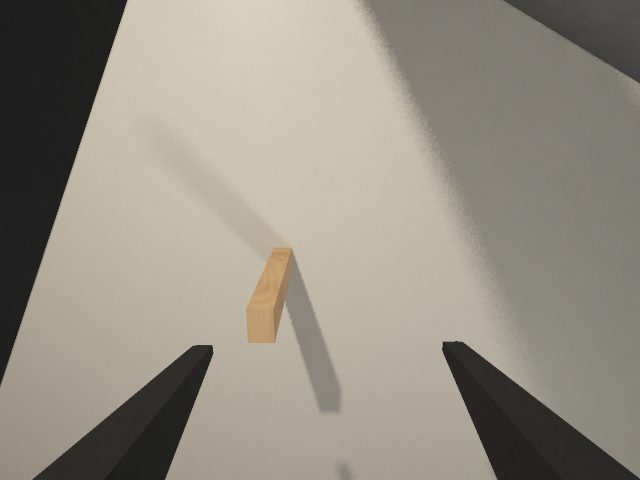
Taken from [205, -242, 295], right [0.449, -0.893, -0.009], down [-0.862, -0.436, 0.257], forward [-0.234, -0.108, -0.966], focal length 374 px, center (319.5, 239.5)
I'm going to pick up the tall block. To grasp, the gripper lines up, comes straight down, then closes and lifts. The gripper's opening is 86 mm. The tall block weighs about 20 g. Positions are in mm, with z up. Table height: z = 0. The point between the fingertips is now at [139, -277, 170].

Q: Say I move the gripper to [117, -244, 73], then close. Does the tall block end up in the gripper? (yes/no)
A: yes
